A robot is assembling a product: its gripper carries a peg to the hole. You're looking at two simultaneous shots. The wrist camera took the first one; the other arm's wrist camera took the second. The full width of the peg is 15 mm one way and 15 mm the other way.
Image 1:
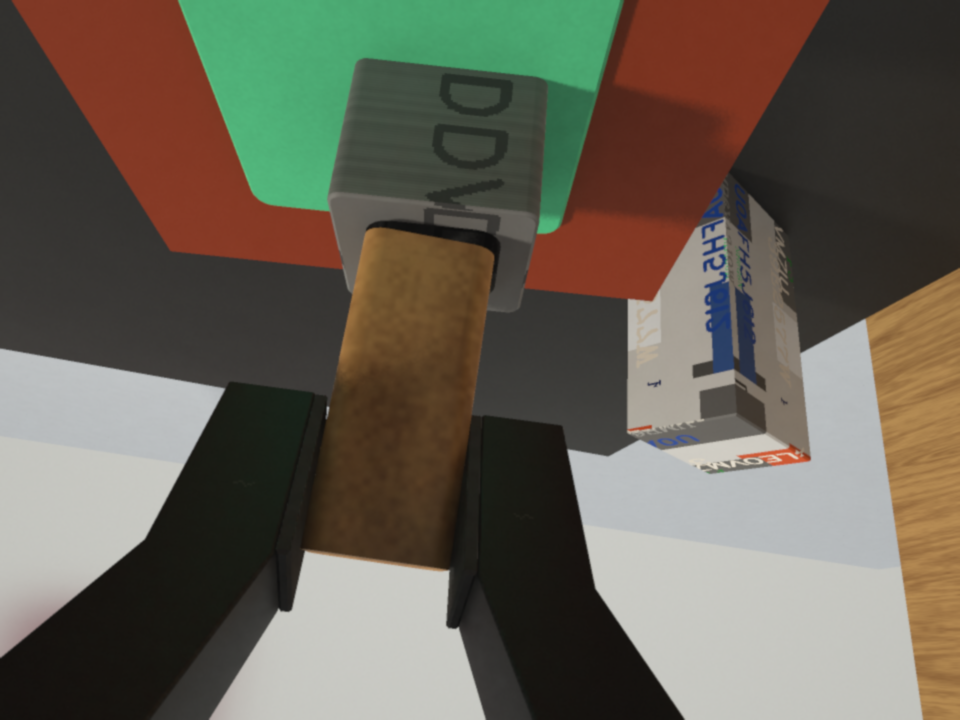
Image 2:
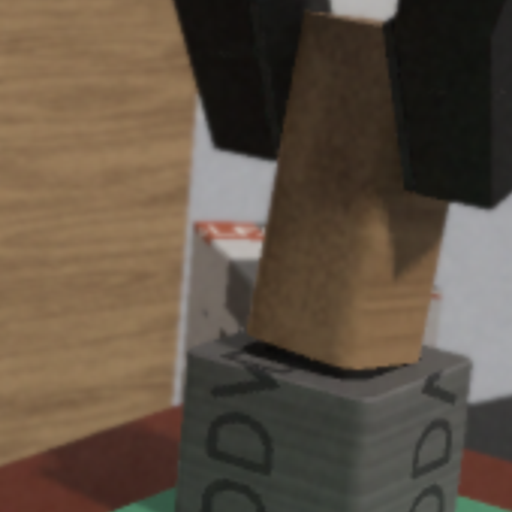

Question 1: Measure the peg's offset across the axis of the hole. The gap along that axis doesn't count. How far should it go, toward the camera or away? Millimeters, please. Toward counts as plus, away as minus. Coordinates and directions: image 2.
-1.2 mm

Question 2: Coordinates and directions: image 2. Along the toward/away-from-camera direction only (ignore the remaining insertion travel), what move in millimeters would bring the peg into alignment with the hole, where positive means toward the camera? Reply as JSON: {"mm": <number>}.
{"mm": -1.2}

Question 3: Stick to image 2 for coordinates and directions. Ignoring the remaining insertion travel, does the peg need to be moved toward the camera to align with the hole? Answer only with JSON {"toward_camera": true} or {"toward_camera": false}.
{"toward_camera": false}

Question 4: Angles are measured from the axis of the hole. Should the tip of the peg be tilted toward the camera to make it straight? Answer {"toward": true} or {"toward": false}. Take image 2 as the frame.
{"toward": false}

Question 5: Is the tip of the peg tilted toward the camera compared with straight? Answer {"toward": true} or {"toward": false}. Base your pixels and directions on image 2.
{"toward": true}

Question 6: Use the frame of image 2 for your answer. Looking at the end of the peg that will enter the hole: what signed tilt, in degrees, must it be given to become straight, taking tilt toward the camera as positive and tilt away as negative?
-4°

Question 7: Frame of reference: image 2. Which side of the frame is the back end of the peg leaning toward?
Right

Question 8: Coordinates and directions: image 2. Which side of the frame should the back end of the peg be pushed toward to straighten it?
Left

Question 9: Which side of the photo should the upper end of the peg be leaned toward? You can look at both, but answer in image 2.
The left.
